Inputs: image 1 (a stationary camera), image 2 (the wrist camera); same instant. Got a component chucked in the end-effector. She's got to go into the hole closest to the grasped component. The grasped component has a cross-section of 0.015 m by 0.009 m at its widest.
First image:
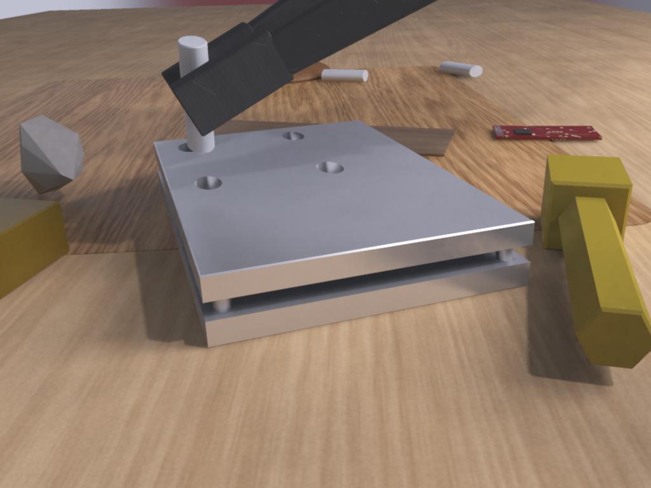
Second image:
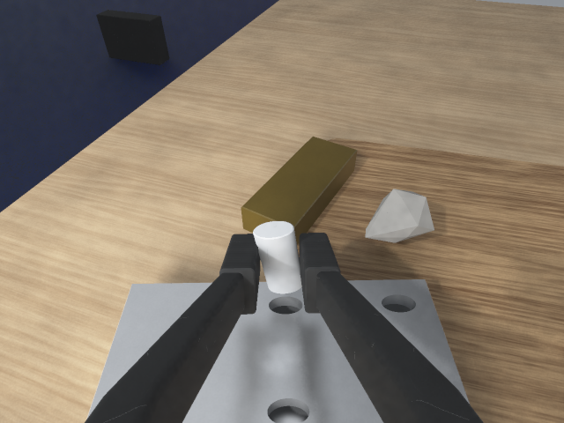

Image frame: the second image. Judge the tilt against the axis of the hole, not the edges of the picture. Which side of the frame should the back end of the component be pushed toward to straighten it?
Right
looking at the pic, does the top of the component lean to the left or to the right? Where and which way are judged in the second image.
left
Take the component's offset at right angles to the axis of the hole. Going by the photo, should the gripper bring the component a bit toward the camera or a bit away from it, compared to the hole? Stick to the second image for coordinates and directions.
A bit toward the camera, 1.1 mm.
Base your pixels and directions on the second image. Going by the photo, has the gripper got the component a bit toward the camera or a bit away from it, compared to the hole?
A bit away from the camera, 1.1 mm.
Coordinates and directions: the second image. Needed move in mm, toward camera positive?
1.1 mm
